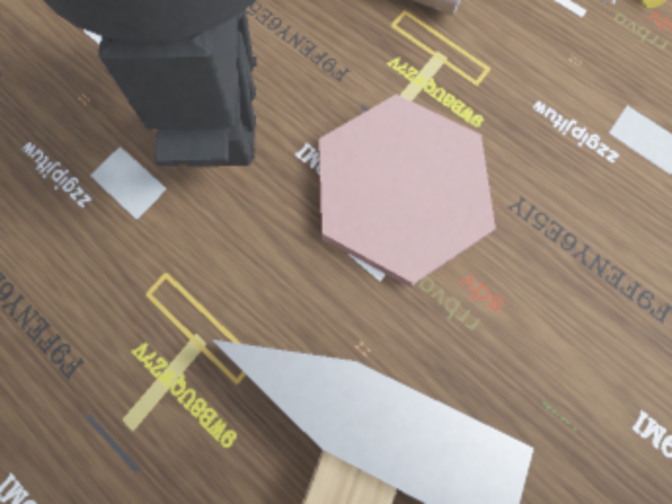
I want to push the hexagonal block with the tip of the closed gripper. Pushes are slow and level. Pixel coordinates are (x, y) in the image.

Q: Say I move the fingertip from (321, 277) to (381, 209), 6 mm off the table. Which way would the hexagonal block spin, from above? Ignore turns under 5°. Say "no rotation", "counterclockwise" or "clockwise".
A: no rotation
